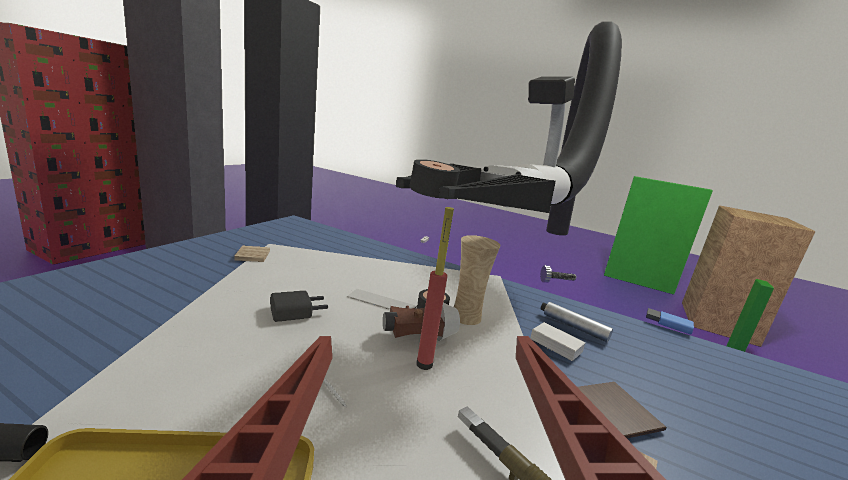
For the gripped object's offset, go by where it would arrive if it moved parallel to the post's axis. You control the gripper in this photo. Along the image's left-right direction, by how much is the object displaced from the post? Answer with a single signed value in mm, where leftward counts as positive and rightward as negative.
+15.1 mm
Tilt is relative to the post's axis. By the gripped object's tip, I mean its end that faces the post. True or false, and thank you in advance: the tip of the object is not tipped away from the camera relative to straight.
False
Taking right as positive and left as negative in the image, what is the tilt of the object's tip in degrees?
-3°
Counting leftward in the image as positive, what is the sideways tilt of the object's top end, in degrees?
-3°
